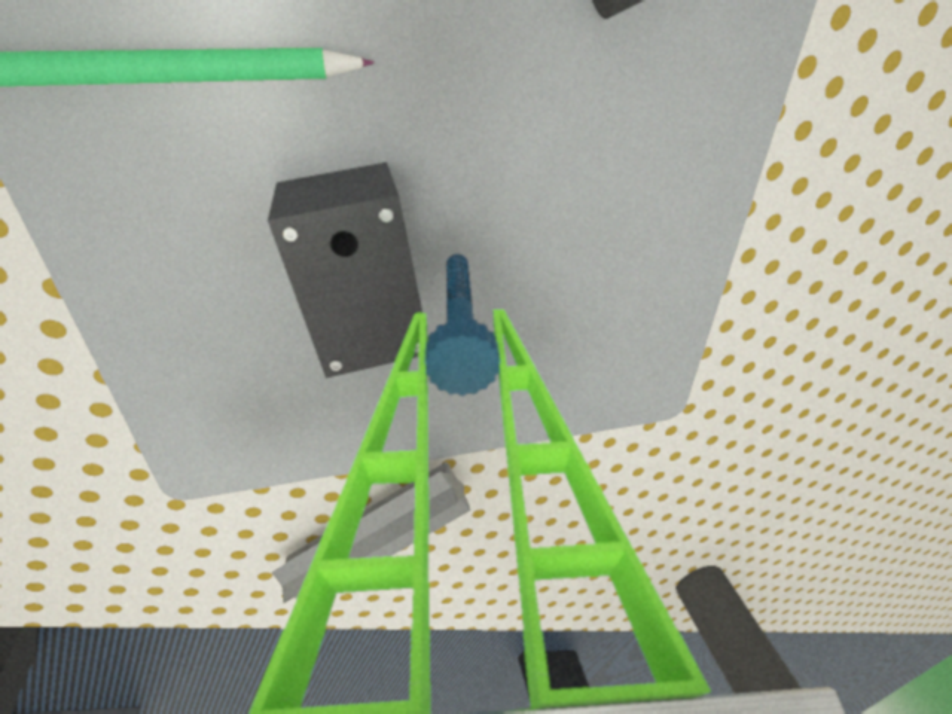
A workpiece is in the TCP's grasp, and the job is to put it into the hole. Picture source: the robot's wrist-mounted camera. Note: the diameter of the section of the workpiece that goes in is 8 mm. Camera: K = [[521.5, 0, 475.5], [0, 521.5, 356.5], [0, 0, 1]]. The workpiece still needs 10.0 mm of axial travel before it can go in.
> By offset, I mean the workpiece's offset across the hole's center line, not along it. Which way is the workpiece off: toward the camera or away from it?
Away from the camera, 12.8 mm.

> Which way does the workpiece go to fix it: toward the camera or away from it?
Toward the camera, 12.8 mm.

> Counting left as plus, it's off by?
-34.6 mm

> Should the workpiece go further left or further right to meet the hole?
left

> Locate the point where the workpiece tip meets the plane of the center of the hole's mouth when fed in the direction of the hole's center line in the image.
(451, 251)

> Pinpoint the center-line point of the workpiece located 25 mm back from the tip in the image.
(459, 300)

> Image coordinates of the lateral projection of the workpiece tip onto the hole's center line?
(345, 256)

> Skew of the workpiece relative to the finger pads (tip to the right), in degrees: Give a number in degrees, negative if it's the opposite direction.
0

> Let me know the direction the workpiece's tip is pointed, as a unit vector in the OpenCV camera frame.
[-0.05, -0.59, 0.81]

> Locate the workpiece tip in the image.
(457, 263)

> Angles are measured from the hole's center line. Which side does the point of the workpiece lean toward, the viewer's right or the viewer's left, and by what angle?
The viewer's right, 10°

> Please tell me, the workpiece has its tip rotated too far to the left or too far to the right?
Too far to the right.

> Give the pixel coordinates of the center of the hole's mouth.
(344, 244)
